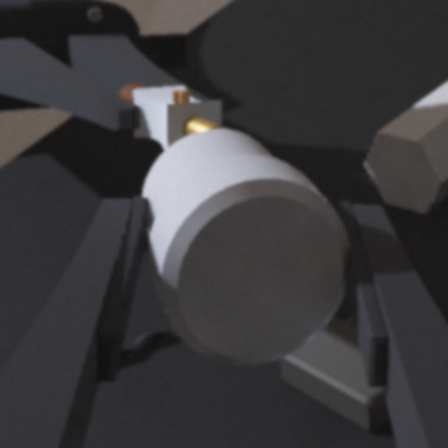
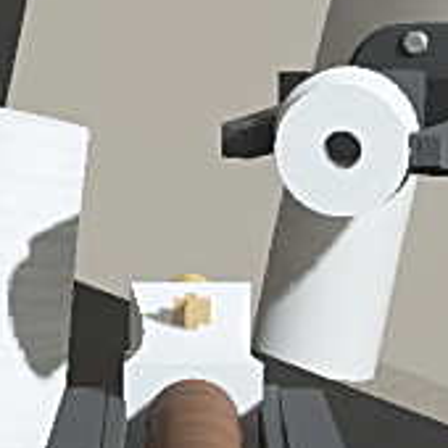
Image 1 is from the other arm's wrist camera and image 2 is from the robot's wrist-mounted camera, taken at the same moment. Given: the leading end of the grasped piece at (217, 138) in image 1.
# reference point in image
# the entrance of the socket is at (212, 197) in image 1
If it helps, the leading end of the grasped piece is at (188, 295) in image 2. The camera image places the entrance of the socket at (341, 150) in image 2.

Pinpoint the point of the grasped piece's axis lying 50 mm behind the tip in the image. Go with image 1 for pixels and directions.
(137, 100)

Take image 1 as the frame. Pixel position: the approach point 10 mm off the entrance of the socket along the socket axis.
(197, 171)

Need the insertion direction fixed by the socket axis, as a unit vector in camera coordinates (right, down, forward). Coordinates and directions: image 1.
[0.27, 0.15, -0.95]

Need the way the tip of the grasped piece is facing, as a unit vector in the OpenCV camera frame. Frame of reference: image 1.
[0.41, 0.02, -0.91]

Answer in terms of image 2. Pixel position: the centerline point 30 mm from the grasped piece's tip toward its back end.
(192, 406)

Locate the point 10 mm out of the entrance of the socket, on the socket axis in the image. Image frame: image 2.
(339, 156)

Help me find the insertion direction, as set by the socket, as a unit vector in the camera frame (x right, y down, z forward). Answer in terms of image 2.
[0.14, -0.03, 0.99]

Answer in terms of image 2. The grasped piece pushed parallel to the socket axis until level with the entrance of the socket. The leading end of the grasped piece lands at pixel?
(243, 222)

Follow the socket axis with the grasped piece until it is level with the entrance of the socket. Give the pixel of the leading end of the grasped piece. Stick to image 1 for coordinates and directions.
(309, 266)

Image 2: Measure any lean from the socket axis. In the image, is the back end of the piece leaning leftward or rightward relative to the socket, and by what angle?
Rightward, 8°

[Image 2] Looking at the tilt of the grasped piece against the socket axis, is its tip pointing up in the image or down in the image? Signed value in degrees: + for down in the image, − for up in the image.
-7

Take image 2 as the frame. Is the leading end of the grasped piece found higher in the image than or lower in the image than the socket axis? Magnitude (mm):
Lower, 10.4 mm

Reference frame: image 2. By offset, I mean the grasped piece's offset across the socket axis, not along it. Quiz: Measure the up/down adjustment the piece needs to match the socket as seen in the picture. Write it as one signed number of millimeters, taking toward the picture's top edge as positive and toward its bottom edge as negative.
+10.4 mm

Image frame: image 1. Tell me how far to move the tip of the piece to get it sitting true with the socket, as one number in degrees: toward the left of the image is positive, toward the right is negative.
9°

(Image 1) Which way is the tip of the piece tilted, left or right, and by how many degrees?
Right, 9 degrees

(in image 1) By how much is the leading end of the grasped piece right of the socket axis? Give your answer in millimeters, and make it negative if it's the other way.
13.2
